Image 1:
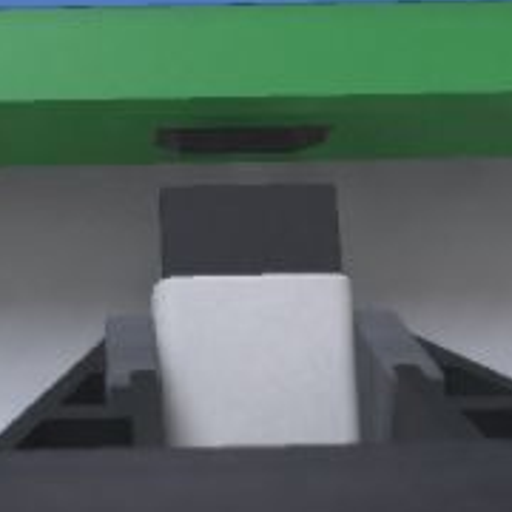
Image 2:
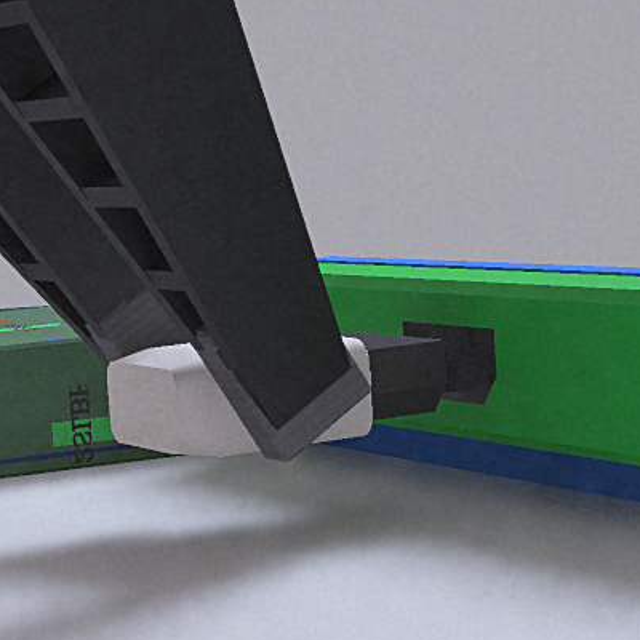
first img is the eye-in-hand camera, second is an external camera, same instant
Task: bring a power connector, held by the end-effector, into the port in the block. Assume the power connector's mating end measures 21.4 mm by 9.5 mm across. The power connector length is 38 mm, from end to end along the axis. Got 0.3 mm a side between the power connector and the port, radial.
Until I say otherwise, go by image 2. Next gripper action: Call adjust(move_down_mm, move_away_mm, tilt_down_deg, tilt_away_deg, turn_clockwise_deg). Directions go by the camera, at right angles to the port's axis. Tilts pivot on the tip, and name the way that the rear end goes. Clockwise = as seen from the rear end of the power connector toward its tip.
adjust(-0.3, 0.0, 0, 0, 0)
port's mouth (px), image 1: (241, 141)
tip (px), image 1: (243, 195)
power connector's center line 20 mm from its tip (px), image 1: (251, 351)
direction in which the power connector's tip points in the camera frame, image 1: [-0.02, -0.97, 0.23]
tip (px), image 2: (403, 371)
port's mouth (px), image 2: (449, 362)
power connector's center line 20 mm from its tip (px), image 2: (270, 389)
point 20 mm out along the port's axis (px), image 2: (318, 380)
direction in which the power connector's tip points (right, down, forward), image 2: [0.91, -0.12, 0.40]
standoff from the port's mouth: 7.2 mm
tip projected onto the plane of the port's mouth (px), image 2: (449, 365)
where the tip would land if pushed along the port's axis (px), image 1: (240, 141)
